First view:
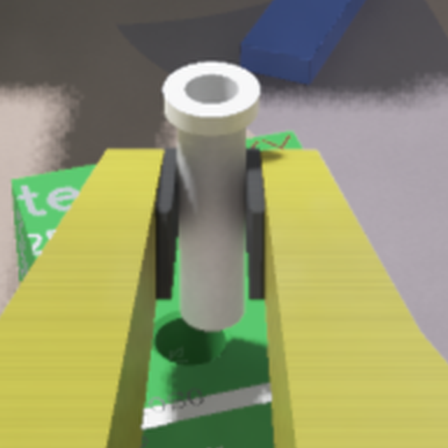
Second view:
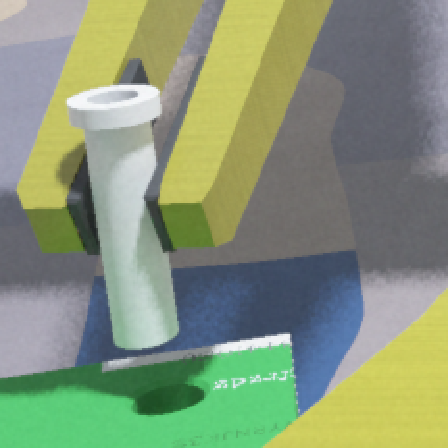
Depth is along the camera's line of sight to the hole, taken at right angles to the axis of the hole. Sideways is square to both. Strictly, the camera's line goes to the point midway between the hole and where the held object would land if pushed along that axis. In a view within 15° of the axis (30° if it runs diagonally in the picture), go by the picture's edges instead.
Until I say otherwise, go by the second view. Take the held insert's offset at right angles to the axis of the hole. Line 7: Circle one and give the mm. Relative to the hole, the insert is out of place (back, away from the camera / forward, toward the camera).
Back, away from the camera, 3 mm
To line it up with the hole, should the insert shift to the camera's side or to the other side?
the camera's side
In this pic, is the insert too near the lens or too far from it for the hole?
Too far
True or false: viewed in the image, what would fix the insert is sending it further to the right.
True
